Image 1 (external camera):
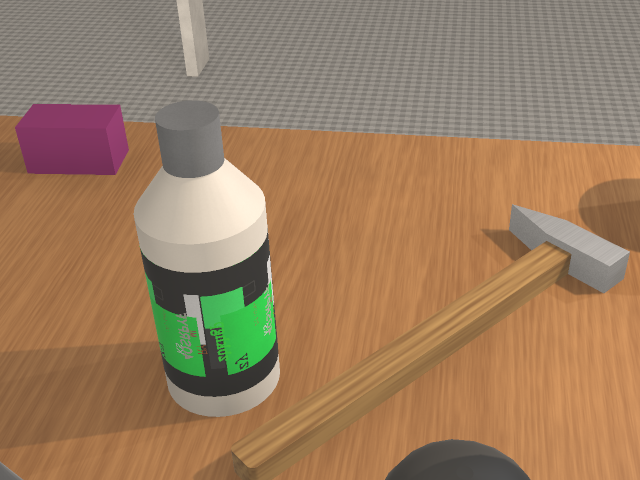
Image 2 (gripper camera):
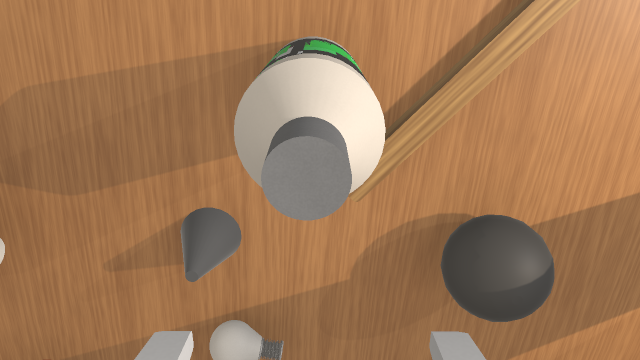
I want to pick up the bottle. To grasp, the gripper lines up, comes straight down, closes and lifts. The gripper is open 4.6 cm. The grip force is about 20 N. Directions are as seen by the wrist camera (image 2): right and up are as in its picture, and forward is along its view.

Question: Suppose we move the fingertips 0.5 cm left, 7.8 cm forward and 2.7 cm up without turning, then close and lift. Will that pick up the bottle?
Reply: No
